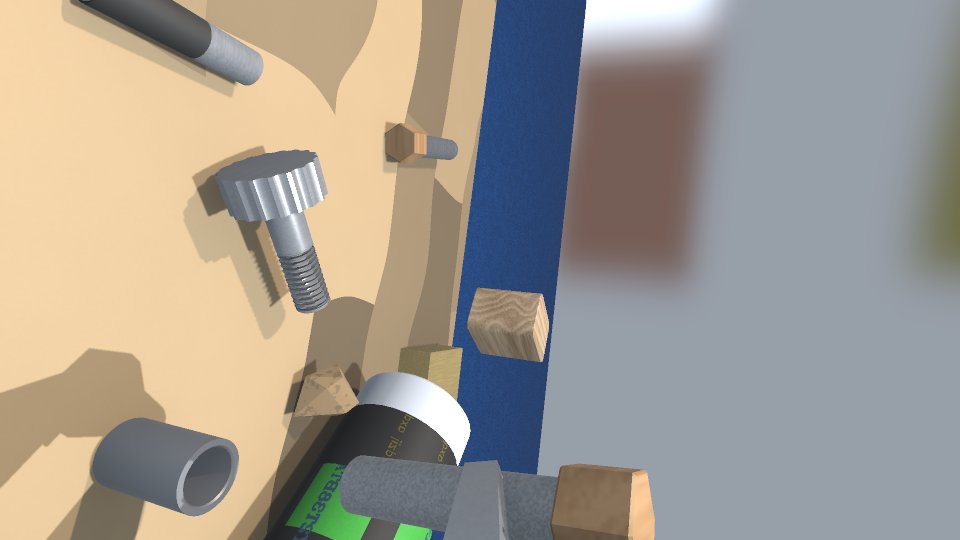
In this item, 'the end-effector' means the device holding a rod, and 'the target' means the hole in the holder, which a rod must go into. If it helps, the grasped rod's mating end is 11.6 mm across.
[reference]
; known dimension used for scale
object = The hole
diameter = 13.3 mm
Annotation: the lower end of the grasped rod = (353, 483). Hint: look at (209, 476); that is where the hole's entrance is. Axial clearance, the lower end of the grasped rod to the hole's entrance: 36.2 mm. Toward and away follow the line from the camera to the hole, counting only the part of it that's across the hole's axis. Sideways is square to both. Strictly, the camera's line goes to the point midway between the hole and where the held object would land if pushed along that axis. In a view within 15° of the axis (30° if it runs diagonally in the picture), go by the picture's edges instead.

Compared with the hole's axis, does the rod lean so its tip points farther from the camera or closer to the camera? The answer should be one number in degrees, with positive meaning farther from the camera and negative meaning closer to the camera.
14
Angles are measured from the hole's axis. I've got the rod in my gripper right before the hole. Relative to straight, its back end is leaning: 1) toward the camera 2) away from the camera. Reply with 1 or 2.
1
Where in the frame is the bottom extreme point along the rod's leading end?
(347, 504)
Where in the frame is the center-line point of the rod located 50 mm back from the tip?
(575, 516)
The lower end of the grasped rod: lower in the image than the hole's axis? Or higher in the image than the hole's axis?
higher
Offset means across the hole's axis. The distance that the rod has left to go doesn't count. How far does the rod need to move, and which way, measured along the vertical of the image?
6.5 mm toward the bottom
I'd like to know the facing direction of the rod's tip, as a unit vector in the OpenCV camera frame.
[-0.87, 0.11, 0.49]
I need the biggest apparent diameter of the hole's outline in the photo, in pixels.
66 px
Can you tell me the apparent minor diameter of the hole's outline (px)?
39 px
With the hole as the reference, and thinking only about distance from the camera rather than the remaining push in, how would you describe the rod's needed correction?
Closer to the camera
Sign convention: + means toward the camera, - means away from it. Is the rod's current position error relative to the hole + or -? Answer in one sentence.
The error is -.
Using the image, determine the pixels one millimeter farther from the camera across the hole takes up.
3.0
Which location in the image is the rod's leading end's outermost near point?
(340, 479)
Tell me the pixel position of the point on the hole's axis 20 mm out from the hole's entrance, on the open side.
(277, 496)
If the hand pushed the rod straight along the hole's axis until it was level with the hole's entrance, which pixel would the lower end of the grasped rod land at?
(226, 449)
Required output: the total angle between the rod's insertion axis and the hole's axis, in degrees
14 deg
